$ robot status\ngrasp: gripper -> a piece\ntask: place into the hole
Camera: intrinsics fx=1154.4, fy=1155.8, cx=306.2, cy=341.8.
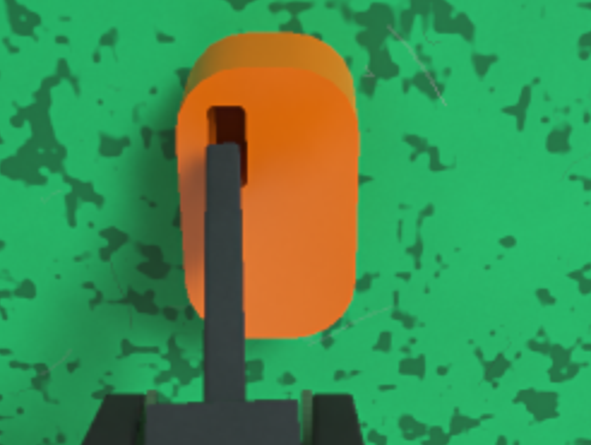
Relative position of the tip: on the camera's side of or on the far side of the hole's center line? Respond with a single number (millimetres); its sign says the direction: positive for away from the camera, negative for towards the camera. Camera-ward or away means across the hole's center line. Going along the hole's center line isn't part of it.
4

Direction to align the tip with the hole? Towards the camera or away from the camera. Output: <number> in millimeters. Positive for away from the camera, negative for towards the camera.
-4

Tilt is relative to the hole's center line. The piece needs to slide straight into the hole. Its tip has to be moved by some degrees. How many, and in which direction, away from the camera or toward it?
15 degrees, away from the camera.

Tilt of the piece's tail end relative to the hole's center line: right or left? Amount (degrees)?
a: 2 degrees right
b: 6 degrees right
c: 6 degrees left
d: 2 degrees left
b

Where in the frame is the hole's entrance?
(227, 147)

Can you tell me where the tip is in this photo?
(224, 177)

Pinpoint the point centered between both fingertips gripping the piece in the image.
(230, 410)

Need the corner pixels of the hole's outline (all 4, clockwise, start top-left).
(206, 105), (245, 105), (248, 187), (210, 187)

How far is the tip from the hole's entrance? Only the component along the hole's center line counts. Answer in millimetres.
3 mm

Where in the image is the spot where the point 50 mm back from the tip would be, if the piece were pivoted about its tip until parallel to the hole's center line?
(199, 338)

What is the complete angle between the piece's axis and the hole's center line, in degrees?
16 degrees
